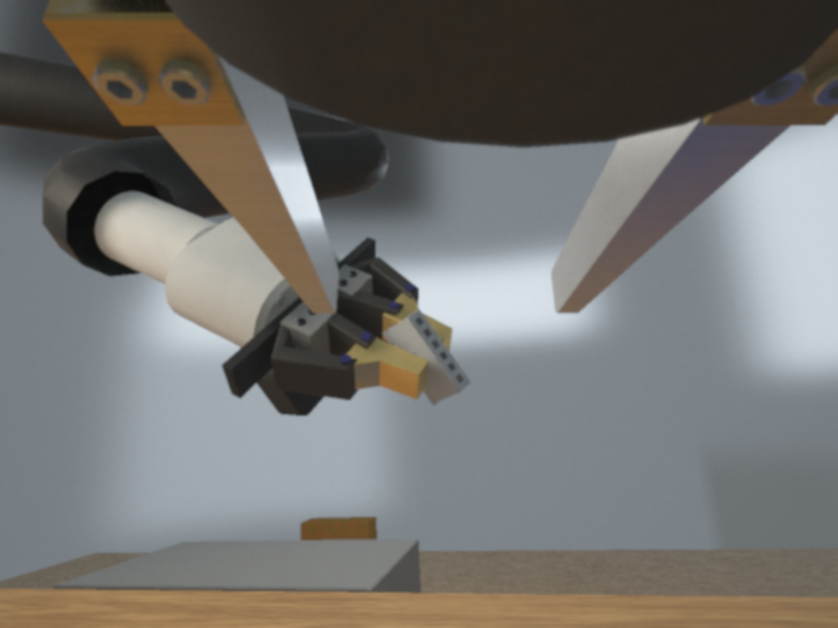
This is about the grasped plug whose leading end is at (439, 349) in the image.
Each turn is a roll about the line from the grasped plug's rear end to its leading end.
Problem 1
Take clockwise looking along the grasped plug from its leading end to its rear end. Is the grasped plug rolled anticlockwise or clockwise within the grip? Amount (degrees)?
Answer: clockwise, 12 deg

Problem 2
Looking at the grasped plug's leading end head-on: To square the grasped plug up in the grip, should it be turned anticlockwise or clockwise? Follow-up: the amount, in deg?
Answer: anticlockwise, 12 deg

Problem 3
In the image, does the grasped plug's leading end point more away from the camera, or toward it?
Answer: toward

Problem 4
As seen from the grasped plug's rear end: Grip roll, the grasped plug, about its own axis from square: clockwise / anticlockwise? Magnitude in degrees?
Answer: anticlockwise, 12 deg

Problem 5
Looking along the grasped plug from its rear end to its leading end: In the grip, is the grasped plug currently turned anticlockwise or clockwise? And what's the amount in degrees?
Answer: anticlockwise, 12 deg
